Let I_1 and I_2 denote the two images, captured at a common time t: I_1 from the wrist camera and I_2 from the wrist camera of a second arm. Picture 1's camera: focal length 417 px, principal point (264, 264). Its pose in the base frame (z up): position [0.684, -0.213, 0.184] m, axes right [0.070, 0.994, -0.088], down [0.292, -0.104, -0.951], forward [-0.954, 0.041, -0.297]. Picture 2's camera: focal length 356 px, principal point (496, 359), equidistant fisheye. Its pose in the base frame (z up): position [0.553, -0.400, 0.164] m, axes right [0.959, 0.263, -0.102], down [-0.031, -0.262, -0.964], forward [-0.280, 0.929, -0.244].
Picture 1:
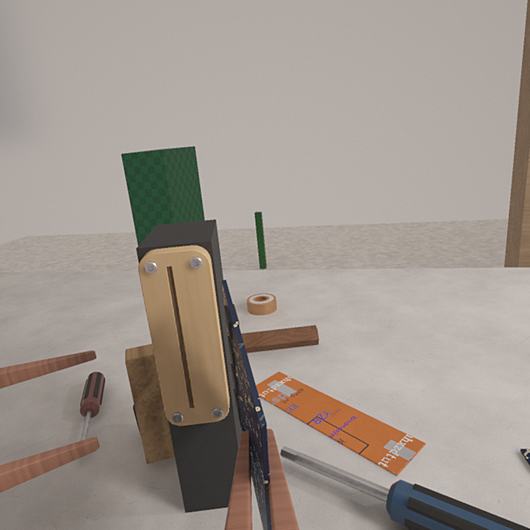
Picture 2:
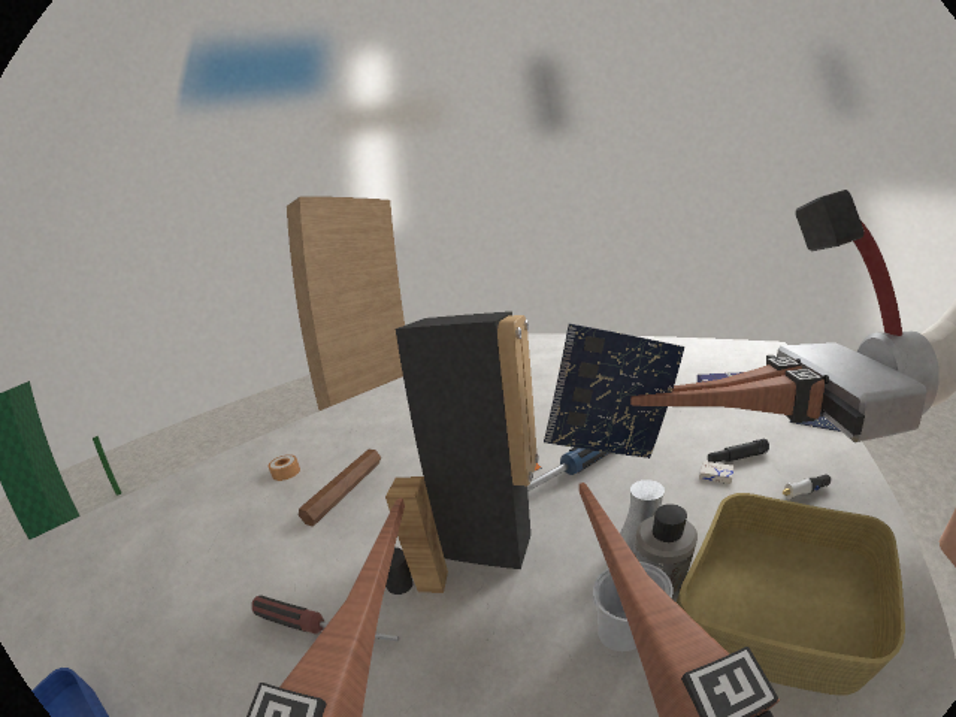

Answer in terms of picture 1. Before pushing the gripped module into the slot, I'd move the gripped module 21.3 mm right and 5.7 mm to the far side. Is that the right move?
Not yet. That move goes the wrong way. Tilt the gripped module's tail end 11 deg left and 12 deg to the near side, pivoting on its leading end. Shift the gripped module 21.3 mm left and 5.7 mm to the far side. Then slide it straight in.
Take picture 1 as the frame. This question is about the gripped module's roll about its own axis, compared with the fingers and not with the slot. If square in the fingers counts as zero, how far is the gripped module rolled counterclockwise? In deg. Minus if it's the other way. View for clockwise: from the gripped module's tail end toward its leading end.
-1
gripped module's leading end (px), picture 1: (231, 348)
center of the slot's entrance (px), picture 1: (181, 341)
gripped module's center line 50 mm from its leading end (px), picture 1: (257, 456)
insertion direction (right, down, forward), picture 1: [-0.07, -0.29, 0.95]
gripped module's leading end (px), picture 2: (555, 386)
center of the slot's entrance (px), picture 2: (526, 402)
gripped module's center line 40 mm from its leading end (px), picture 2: (627, 398)
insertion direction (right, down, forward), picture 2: [-0.96, 0.03, 0.28]
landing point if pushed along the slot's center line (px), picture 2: (534, 386)
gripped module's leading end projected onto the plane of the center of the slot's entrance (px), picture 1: (231, 335)
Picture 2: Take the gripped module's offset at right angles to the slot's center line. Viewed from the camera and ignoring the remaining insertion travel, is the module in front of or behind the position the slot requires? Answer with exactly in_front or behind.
behind
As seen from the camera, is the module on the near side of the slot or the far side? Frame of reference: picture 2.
far
